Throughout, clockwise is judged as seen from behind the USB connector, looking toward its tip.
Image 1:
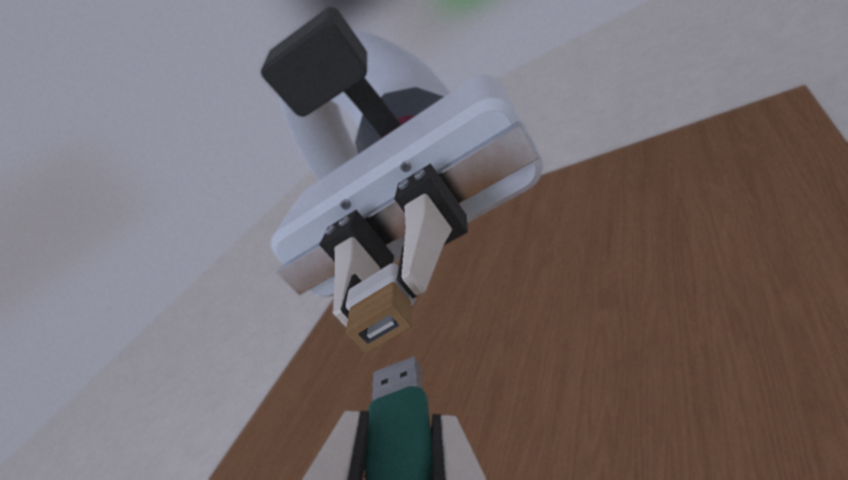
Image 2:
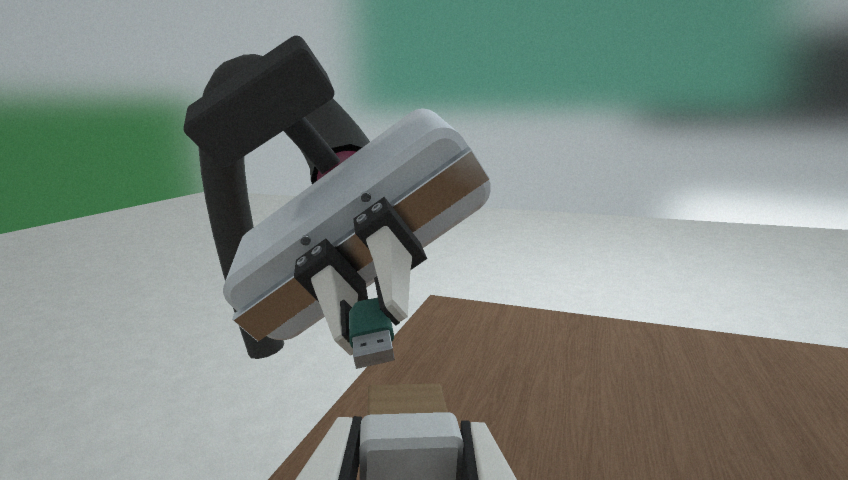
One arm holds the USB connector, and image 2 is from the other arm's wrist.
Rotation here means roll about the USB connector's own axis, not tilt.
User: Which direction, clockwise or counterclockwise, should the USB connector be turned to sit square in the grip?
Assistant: Clockwise
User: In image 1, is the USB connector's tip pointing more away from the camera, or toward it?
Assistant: Away
